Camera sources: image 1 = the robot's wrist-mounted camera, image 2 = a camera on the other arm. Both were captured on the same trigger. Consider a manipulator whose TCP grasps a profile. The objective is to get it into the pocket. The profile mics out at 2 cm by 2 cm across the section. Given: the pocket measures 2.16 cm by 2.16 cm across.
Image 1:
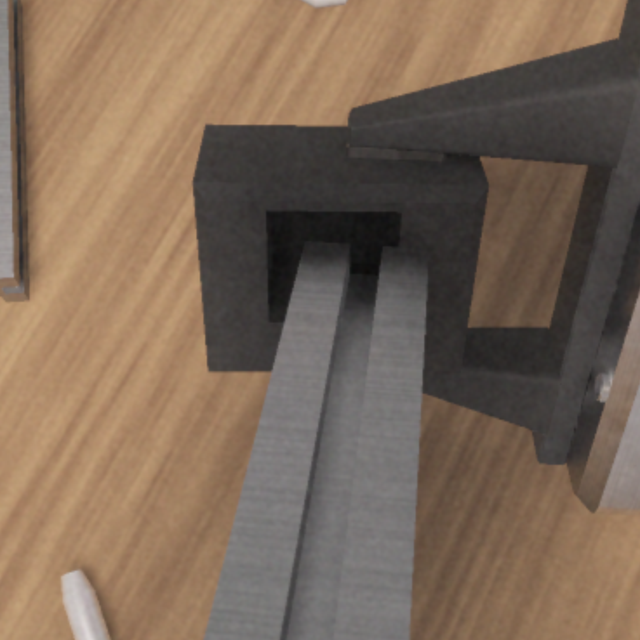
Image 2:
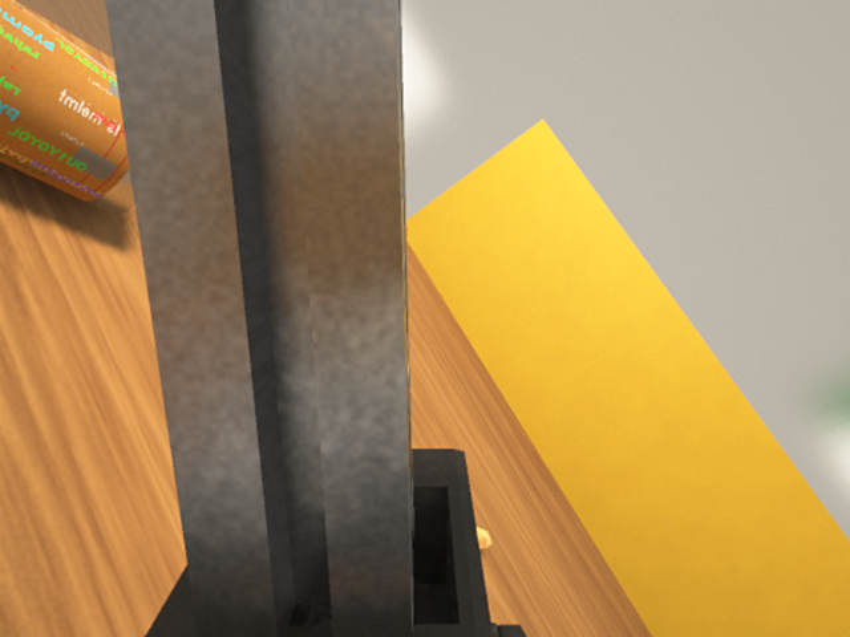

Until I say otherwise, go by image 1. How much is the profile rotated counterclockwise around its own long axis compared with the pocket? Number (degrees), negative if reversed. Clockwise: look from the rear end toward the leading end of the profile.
1
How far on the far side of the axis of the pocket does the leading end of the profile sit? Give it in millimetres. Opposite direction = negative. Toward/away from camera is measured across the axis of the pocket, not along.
4.7
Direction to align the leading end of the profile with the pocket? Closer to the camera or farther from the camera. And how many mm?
4.7 mm closer
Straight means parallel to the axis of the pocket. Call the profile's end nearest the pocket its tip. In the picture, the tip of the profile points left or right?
right
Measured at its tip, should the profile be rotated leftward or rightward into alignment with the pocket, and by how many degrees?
Leftward, 7°
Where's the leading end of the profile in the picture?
(364, 296)
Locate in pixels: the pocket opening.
(332, 270)
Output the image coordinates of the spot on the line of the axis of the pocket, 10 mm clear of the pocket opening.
(333, 303)
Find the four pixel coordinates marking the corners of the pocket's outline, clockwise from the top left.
(265, 210), (401, 212), (392, 323), (268, 322)
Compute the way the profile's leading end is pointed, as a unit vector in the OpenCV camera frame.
[0.13, -0.65, 0.75]
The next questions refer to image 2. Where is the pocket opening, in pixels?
(369, 543)
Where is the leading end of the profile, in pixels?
(327, 571)
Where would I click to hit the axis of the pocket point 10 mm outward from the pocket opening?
(366, 480)
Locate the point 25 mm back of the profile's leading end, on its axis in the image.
(313, 367)
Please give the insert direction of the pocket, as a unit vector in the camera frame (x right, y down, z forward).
[0.00, 0.95, 0.33]
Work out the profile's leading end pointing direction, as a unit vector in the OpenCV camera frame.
[0.02, 0.98, 0.21]
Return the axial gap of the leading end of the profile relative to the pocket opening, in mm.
1.5
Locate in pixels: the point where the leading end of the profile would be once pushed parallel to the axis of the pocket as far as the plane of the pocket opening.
(328, 581)
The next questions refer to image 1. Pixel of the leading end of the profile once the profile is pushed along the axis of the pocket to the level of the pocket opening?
(364, 291)
